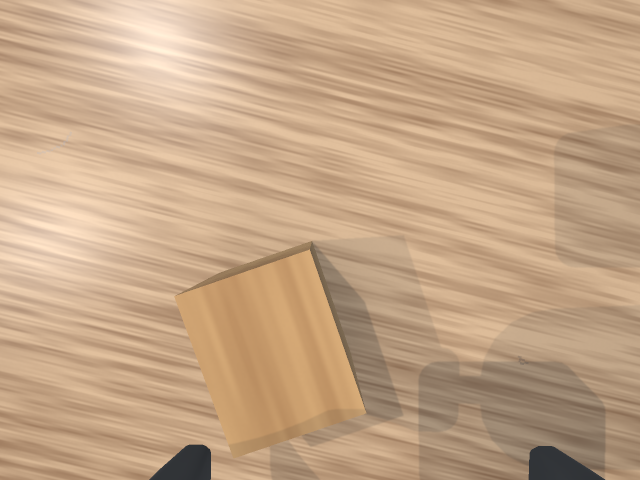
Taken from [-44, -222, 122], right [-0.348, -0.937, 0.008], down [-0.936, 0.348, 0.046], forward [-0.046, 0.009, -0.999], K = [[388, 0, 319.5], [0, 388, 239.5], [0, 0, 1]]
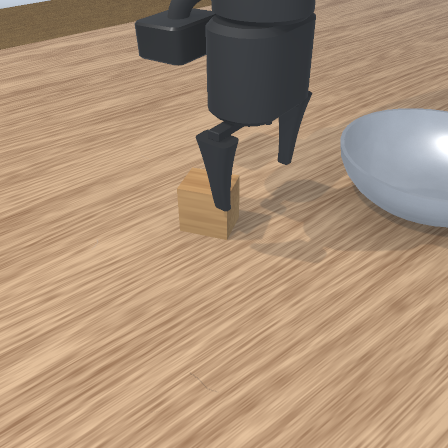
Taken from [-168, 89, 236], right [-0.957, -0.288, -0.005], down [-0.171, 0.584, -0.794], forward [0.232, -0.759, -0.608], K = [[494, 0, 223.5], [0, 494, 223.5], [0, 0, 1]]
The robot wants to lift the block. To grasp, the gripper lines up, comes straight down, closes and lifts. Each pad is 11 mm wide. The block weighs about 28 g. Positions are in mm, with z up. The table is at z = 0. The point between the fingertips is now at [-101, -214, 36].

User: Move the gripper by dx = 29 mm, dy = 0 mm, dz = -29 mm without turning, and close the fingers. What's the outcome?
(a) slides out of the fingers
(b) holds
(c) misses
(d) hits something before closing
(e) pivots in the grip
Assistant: b

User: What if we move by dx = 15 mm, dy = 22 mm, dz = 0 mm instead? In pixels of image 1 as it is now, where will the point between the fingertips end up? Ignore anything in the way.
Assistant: [259, 439]

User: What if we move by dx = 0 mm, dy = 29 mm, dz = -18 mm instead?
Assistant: [263, 461]
